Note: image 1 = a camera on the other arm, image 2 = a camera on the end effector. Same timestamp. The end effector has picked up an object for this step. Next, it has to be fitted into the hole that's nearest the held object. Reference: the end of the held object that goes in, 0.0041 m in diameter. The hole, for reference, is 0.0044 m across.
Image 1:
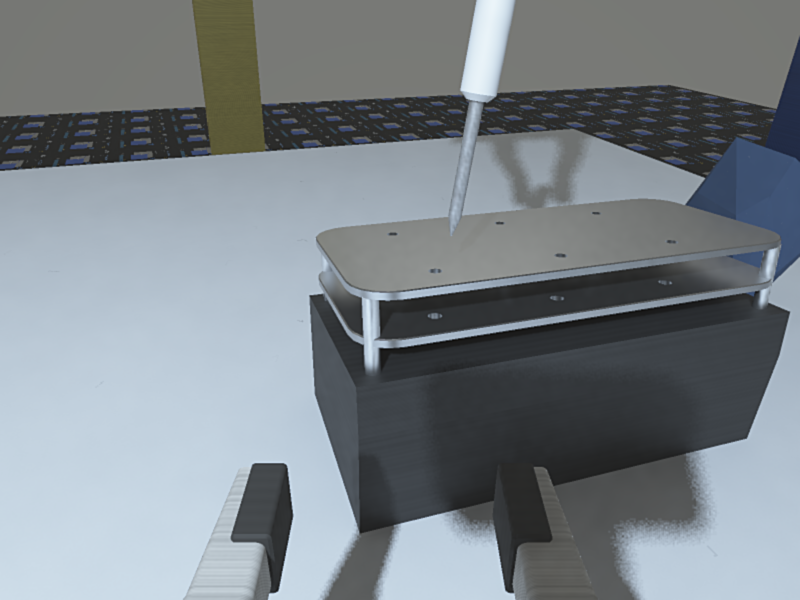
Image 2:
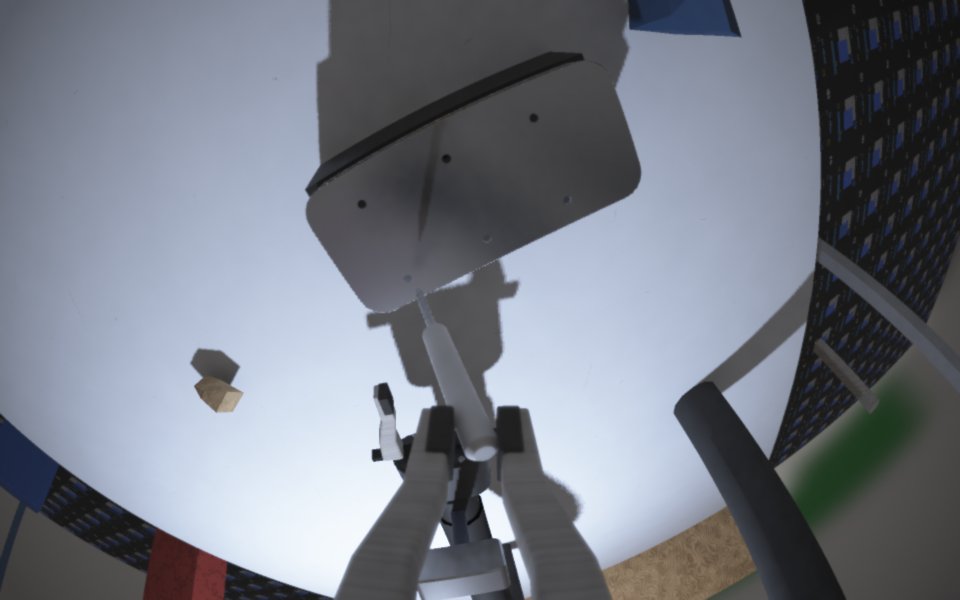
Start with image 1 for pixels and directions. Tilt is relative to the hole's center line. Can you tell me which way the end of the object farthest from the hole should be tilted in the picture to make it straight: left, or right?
Left

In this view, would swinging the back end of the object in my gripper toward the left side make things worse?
No

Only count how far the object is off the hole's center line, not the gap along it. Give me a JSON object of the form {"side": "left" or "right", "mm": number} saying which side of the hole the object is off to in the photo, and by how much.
{"side": "right", "mm": 5}

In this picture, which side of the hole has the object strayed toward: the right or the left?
It has strayed toward the right.

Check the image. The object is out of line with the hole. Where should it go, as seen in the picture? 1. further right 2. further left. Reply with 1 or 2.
2
